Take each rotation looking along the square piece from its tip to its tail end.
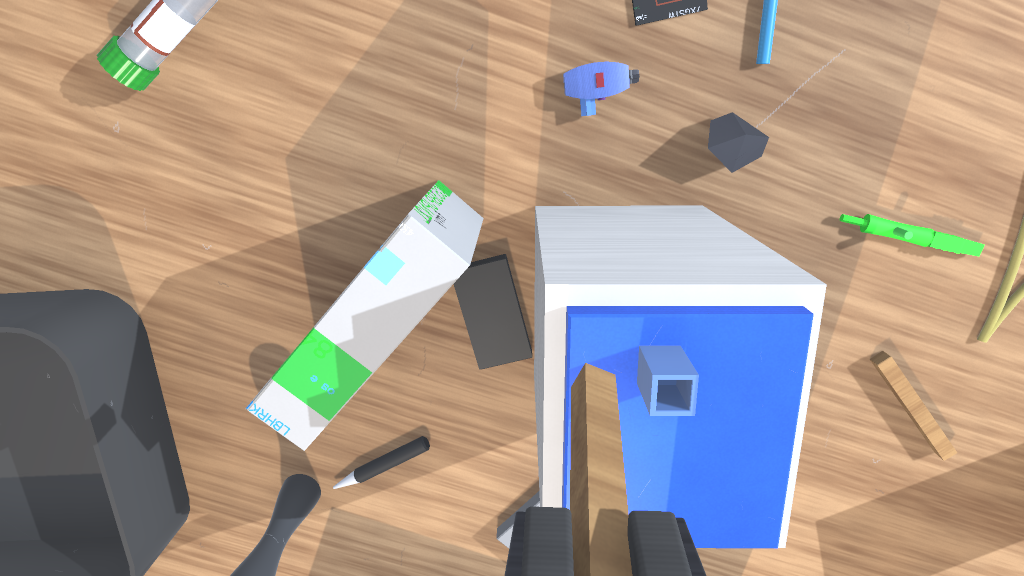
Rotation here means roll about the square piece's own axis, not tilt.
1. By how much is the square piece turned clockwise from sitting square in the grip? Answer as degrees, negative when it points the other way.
-23
